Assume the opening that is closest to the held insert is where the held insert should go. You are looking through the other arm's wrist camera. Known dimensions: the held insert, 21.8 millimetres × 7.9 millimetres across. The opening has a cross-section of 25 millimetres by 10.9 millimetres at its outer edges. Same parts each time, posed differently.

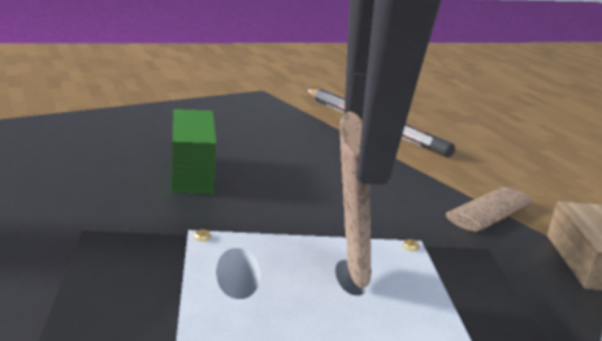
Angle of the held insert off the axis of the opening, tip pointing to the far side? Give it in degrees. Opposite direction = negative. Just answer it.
19
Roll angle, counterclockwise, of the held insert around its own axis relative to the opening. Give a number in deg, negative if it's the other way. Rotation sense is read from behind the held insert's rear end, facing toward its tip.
0
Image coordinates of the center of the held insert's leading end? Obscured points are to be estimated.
(359, 265)

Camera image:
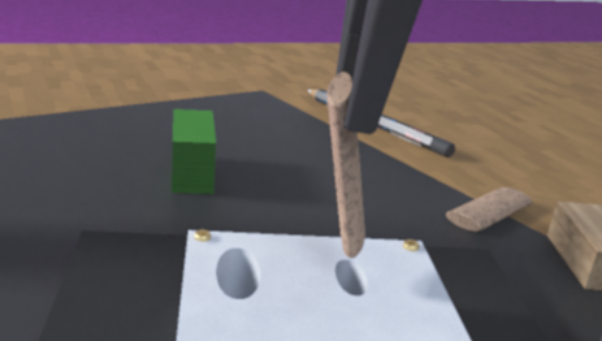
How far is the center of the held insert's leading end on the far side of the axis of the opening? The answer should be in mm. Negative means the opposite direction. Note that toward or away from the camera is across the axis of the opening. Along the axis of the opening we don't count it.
2.3
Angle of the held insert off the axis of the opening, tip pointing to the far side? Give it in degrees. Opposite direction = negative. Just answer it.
12
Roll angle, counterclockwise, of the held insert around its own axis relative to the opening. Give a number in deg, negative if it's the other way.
-12
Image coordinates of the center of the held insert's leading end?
(353, 239)

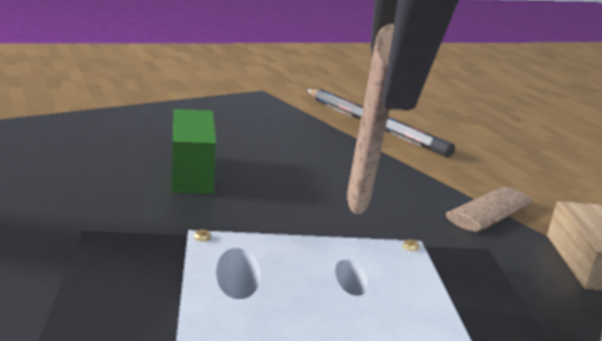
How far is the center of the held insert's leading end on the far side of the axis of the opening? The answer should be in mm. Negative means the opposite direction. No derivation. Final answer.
3.9
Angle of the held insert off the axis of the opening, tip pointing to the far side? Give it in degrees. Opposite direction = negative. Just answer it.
20
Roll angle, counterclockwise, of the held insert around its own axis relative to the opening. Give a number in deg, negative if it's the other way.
-12
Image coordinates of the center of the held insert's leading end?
(359, 192)

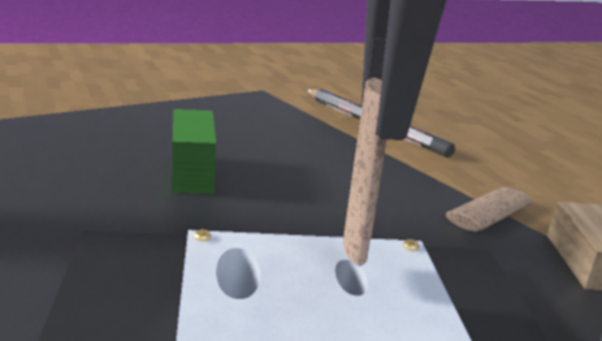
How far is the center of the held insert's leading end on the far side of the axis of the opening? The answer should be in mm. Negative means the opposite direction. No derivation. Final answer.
0.0
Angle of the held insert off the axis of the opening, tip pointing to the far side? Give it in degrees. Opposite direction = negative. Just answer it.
0
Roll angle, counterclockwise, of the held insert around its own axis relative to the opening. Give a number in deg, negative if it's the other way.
0
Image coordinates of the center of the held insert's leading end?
(355, 251)
